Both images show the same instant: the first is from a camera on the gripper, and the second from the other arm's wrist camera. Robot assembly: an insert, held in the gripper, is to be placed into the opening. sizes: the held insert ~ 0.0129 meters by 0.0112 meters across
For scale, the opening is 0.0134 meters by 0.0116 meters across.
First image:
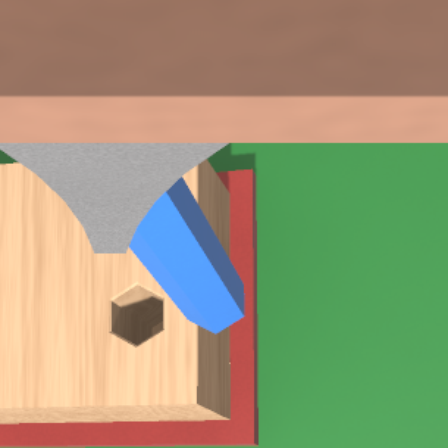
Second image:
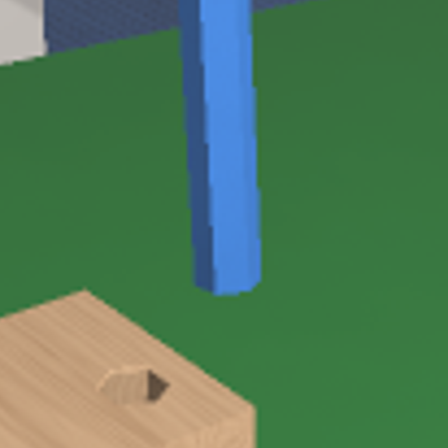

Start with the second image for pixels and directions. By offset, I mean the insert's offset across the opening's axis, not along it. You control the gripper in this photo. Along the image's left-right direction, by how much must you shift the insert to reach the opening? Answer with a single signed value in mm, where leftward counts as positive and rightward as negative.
+18 mm

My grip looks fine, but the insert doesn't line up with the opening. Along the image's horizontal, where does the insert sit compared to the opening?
To the right of it.

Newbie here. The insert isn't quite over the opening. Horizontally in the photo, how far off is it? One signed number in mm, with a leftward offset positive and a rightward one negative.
-18 mm

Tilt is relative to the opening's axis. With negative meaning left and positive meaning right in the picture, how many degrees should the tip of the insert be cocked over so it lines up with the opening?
-3.2°

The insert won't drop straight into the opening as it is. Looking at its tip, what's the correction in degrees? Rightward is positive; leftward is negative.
-3.2°

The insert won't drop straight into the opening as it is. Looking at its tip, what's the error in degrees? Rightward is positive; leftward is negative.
+3.2°

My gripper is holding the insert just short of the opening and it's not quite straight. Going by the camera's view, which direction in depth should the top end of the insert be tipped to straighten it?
Toward the camera

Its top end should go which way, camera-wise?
Toward the camera.

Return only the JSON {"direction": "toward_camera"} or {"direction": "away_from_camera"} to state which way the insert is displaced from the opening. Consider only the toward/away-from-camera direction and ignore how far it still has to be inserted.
{"direction": "away_from_camera"}
